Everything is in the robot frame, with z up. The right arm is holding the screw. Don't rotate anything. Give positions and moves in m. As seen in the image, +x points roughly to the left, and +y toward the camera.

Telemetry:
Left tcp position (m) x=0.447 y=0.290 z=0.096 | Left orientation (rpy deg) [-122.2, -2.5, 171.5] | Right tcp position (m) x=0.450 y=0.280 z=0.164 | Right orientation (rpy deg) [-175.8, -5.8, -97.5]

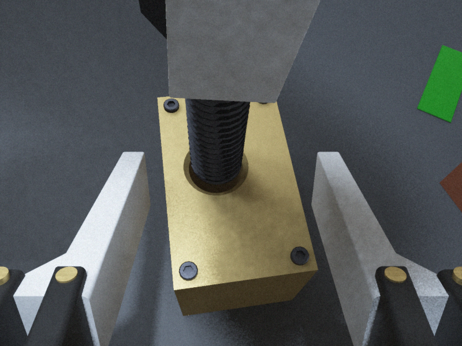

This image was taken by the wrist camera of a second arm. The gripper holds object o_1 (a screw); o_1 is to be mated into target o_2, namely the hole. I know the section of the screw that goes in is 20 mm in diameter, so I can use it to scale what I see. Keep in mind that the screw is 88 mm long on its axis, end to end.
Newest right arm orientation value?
[-175.8, -5.8, -97.5]
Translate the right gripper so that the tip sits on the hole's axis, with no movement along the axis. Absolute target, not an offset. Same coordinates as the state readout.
x=0.450 y=0.280 z=0.164
